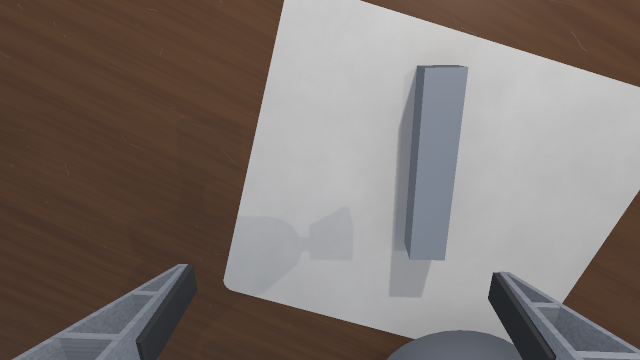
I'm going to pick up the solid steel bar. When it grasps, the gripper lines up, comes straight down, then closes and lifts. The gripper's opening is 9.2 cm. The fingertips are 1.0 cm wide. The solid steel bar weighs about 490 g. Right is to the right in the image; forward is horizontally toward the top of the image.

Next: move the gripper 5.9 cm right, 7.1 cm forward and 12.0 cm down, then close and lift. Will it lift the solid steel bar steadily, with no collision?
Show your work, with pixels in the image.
Open fingertips: (366, 41) and (537, 39)
Their height above the table: 1.4 cm
Way in: clear.
Between the pads: nothing. They close 0.9 cm to the side of it.
Answer: No

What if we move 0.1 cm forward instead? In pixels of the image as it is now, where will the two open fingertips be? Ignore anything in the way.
(195, 274) and (490, 281)

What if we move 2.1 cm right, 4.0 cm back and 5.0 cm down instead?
(287, 283) and (478, 288)

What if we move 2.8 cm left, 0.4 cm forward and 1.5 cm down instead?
(134, 239) and (391, 244)

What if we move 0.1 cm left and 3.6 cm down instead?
(227, 223) and (451, 227)
